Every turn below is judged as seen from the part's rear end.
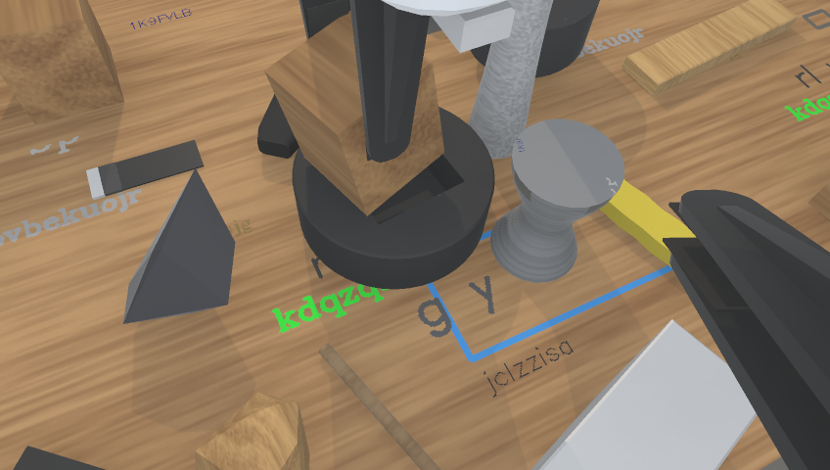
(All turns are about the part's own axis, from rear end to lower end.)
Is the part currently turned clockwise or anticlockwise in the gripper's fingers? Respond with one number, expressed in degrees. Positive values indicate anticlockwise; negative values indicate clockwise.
15.2

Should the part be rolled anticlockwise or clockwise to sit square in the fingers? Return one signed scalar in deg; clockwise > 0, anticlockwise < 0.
15.2
